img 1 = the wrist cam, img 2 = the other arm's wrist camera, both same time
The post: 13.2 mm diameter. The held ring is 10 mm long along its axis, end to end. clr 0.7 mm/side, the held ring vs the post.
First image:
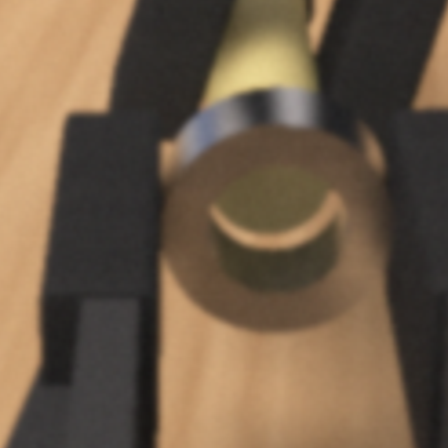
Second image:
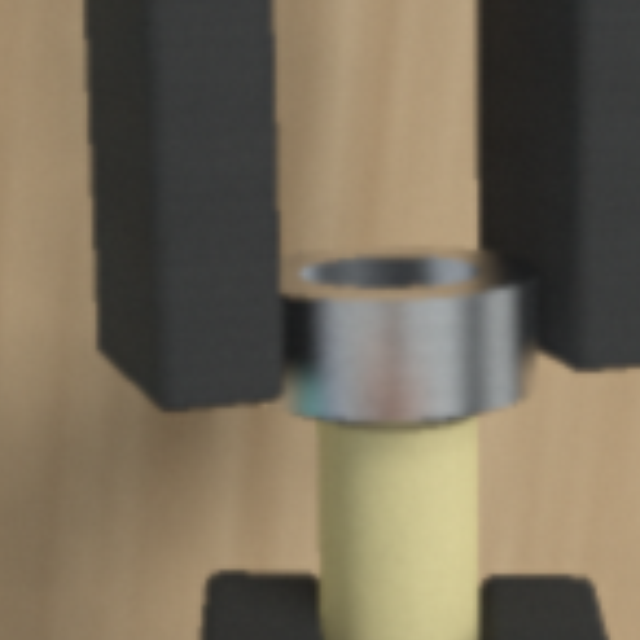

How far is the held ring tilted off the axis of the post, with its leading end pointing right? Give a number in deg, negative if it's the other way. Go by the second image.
0.2

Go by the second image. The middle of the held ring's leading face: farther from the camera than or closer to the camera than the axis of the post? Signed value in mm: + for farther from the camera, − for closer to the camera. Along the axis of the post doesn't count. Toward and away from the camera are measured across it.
-0.3

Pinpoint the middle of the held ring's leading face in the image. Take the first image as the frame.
(274,187)

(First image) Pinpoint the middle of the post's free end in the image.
(269,180)

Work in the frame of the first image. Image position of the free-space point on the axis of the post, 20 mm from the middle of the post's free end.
(276,271)

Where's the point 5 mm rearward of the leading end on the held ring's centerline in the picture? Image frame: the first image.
(276,209)

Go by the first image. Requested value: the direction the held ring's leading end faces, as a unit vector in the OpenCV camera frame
[-0.06, -0.33, 0.94]

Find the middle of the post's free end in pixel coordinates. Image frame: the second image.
(396,411)

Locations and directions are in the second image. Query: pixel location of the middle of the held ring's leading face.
(391,388)

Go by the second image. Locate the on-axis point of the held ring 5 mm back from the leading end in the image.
(390,328)

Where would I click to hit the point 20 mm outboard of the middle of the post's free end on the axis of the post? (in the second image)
(393,170)

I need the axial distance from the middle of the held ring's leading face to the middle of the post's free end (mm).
2.0 mm

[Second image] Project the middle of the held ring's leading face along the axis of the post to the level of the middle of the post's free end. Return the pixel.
(392,412)

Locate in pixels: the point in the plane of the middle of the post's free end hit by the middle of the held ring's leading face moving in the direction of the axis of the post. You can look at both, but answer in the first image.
(273,179)

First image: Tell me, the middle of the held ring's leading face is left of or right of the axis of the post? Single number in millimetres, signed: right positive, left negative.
0.5

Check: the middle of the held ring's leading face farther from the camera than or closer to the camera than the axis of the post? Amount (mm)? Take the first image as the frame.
Closer, 0.1 mm
